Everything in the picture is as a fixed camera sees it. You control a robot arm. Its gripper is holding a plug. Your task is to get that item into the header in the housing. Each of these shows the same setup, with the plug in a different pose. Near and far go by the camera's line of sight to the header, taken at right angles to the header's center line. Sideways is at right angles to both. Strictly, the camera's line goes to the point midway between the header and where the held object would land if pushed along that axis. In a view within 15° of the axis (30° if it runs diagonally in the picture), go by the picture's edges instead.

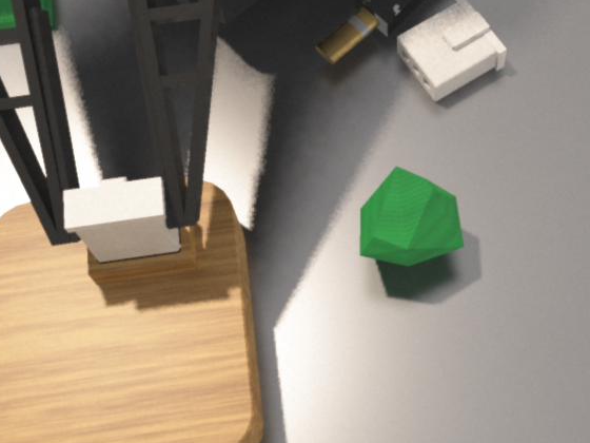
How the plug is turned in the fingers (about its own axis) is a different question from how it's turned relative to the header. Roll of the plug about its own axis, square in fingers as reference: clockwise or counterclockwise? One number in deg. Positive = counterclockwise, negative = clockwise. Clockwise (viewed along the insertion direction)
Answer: 0

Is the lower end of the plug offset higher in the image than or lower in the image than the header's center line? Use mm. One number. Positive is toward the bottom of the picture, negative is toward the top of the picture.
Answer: 0
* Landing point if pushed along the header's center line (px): (138, 241)

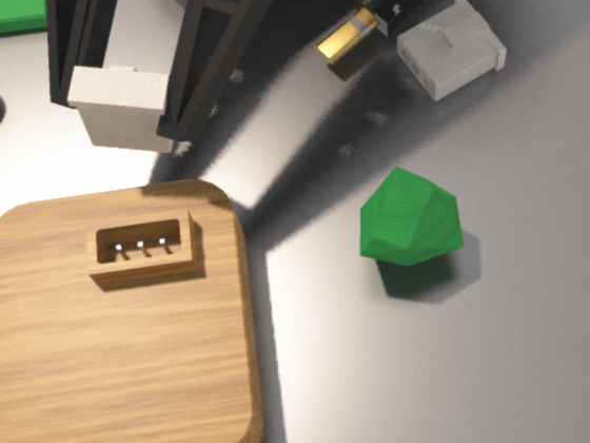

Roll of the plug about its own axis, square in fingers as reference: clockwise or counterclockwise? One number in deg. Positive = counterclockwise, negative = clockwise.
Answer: +15

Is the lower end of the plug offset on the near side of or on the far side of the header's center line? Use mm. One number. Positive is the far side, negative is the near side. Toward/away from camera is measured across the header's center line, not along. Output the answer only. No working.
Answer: +20
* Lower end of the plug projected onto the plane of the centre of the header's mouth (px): (136, 139)

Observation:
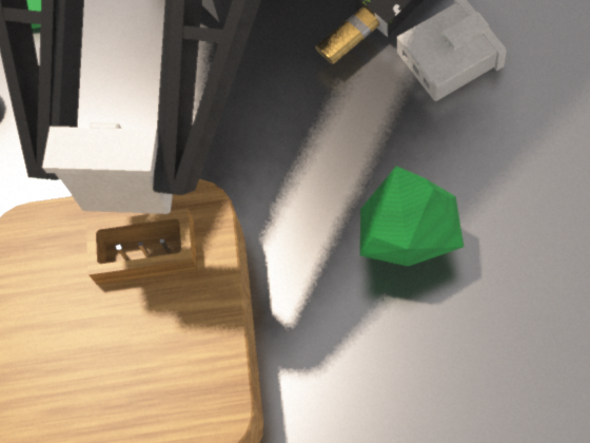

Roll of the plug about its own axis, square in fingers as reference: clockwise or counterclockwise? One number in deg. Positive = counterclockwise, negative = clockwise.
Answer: +5

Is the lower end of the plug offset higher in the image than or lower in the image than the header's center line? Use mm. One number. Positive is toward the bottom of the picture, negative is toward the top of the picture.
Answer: -1
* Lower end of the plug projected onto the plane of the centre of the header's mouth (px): (152, 235)

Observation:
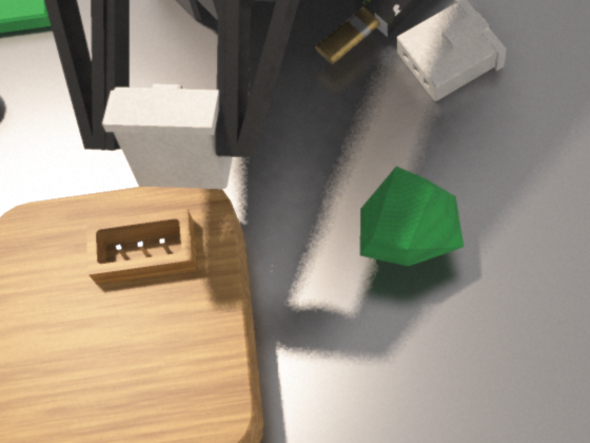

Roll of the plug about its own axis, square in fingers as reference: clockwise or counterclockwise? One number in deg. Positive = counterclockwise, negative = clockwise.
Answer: 0
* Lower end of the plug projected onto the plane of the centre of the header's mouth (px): (209, 225)

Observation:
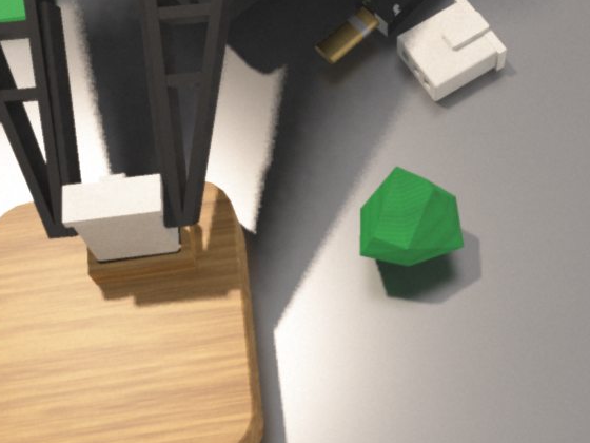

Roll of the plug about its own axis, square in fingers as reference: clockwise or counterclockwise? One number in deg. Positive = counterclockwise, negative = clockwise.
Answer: +2

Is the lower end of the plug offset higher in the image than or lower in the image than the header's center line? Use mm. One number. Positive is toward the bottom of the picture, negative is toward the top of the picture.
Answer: 0
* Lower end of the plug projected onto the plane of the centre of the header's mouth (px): (138, 241)
